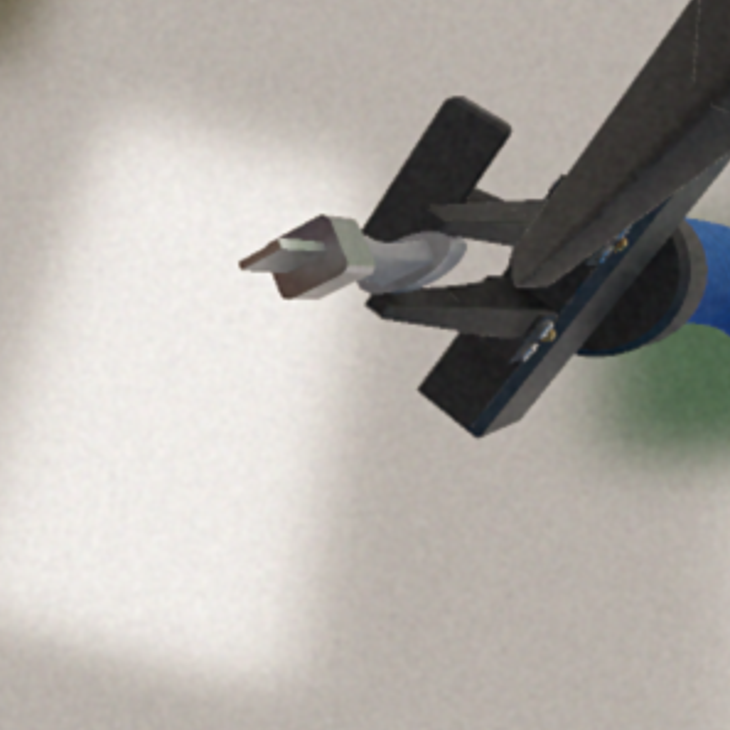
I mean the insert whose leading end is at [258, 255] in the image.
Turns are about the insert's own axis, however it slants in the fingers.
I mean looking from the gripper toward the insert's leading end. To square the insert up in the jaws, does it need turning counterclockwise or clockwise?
clockwise
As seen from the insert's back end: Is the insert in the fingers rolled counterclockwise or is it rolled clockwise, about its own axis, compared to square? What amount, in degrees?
30° counterclockwise
